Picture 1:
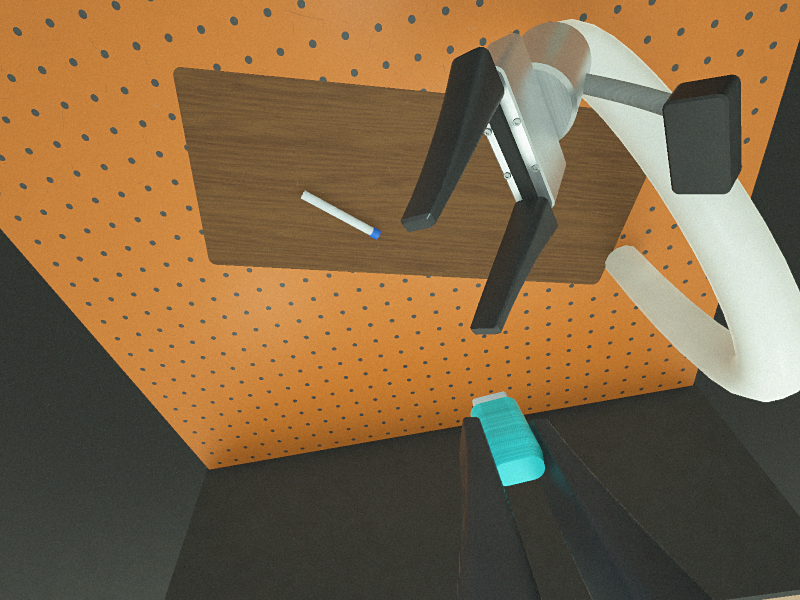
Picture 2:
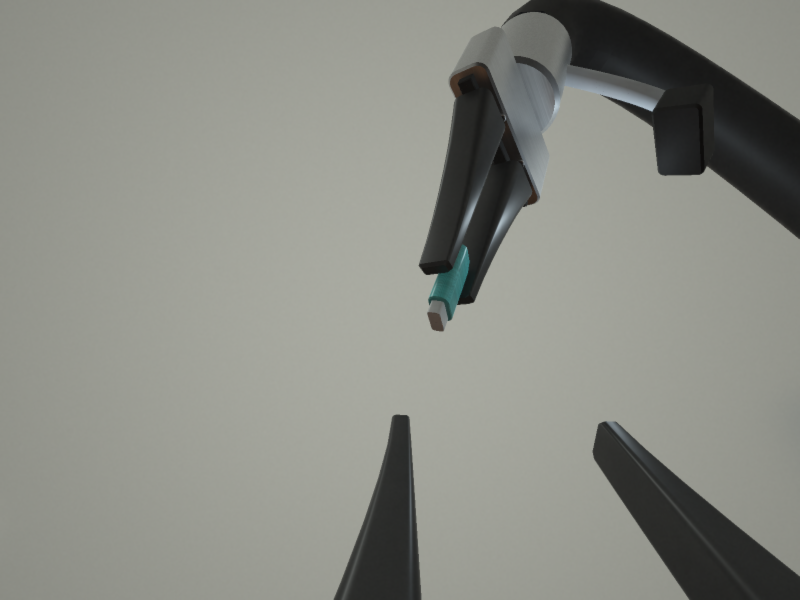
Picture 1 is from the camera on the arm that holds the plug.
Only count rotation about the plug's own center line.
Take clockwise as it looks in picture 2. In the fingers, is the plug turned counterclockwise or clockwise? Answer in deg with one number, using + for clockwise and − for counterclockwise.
+18
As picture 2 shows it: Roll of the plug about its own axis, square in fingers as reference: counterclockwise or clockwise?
Clockwise
